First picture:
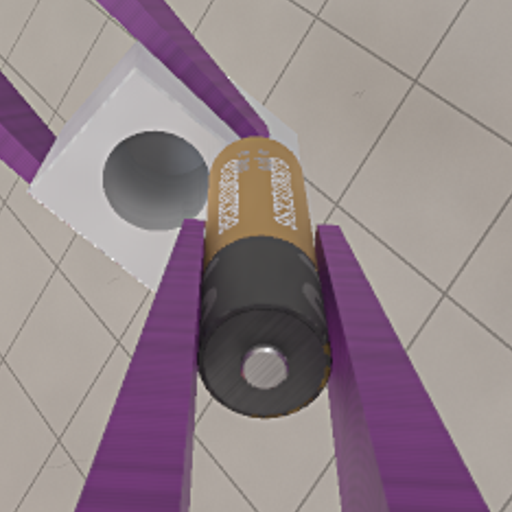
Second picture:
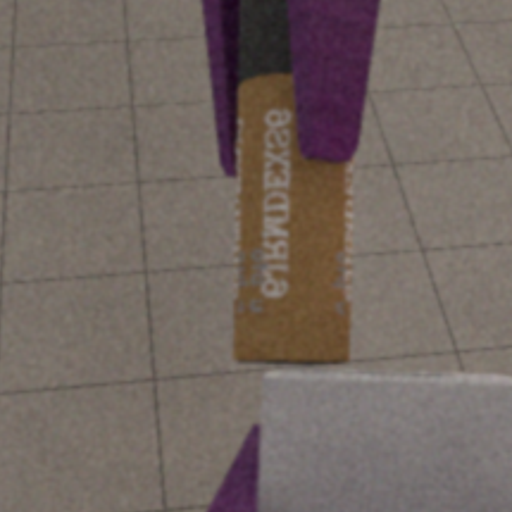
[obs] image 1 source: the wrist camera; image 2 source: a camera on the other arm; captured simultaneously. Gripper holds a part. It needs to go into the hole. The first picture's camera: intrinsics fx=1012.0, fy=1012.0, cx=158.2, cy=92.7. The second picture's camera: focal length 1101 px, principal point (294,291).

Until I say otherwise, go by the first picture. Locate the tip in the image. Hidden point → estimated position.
(256,179)
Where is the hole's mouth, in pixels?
(156,181)
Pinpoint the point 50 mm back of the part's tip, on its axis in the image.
(264,363)
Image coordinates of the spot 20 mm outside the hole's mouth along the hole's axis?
(141,238)
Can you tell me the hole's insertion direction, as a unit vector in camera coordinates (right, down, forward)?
[0.10, -0.30, 0.95]
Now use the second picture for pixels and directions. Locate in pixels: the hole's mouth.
(381,373)
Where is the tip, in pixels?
(291,363)
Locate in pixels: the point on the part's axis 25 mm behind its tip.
(295,160)
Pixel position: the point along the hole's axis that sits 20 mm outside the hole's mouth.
(386,194)
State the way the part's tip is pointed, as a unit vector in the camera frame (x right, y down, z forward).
[-0.02, 1.00, -0.08]
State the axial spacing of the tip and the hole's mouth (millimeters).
0.6 mm
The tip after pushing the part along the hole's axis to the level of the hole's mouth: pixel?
(291,368)
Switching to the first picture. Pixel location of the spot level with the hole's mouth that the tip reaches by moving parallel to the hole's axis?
(256,178)
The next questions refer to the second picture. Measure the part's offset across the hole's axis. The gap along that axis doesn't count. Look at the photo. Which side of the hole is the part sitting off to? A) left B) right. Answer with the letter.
A
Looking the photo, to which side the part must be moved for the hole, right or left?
Right
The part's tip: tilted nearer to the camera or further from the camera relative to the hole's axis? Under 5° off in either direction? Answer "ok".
ok
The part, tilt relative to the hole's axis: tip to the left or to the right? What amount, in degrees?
right, 1°
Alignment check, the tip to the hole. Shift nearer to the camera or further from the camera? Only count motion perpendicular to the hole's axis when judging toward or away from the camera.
nearer
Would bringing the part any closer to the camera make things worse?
No
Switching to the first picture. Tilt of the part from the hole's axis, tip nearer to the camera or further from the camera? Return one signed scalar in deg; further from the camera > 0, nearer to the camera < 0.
0
